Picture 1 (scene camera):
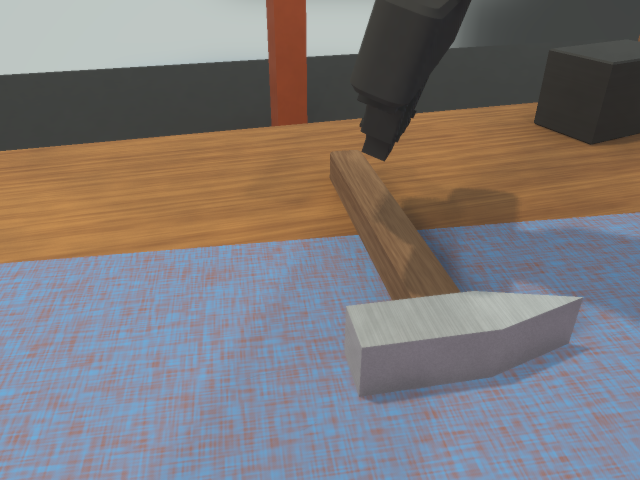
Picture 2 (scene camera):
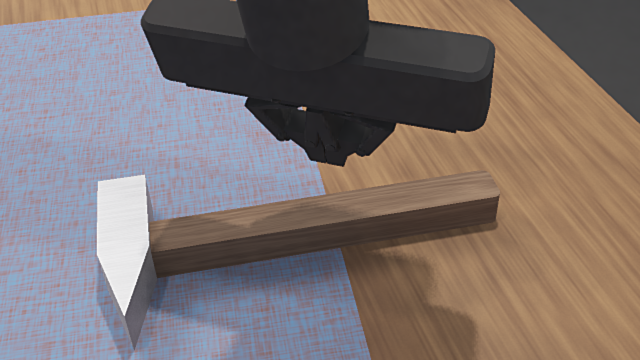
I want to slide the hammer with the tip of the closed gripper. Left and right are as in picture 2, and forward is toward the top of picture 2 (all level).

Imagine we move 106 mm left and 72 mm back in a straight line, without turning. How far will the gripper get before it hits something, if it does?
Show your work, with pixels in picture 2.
Path of the gripper's tip: (330, 152) to (86, 262)
Height above the table: 53 mm to 53 mm
Nothing is in the way.
Answer: All the way
